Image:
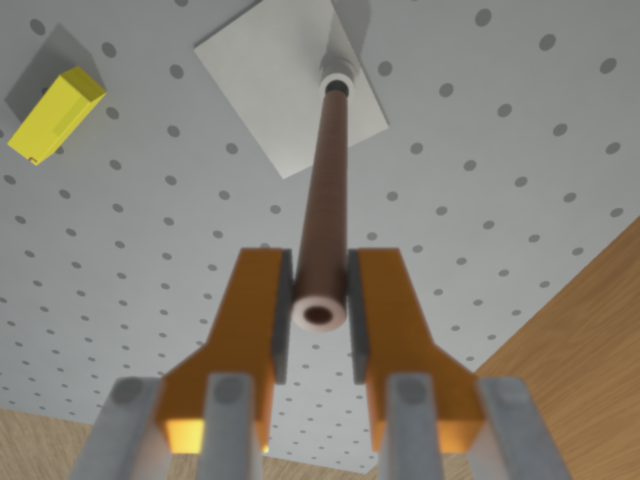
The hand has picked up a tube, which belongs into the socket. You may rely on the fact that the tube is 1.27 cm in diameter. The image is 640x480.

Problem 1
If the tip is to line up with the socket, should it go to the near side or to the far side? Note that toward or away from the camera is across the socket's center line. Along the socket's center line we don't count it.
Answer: Far side

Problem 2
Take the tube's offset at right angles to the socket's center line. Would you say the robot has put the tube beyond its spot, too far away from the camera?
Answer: No

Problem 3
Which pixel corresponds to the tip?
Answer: (335, 103)

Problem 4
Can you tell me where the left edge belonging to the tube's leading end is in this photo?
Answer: (322, 102)

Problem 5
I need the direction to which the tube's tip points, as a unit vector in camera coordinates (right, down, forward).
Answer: [0.06, -0.63, 0.78]

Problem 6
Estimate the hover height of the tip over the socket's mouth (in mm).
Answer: 20.6 mm

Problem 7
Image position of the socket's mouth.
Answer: (336, 92)

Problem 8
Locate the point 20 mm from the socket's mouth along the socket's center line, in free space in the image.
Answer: (336, 105)

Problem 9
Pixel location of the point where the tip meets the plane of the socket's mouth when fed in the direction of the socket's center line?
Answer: (336, 90)

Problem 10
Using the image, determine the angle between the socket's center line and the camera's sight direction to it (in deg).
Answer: 17.3 deg
